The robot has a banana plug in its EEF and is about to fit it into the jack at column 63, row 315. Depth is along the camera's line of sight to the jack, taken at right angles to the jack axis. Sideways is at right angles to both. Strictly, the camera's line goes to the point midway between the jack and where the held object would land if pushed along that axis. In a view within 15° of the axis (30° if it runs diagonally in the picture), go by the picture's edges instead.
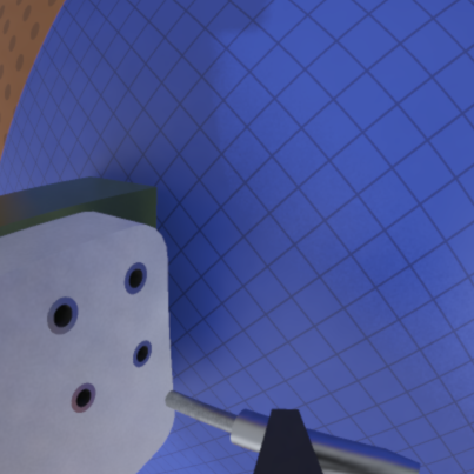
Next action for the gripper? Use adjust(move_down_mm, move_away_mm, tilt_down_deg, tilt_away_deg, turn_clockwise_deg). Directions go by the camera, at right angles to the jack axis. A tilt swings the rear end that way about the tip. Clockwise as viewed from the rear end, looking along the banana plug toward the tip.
adjust(-3.6, -25.0, 3, 5, 0)

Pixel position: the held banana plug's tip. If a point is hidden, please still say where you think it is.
(168, 397)

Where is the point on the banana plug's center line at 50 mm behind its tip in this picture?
(400, 472)

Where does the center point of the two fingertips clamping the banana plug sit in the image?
(283, 431)

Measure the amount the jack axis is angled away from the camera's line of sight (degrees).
40.8°

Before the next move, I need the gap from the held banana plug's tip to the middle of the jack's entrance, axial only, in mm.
14.5 mm

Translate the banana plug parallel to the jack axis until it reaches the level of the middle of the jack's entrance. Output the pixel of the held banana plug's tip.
(122, 371)

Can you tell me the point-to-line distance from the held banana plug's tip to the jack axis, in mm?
25.3 mm
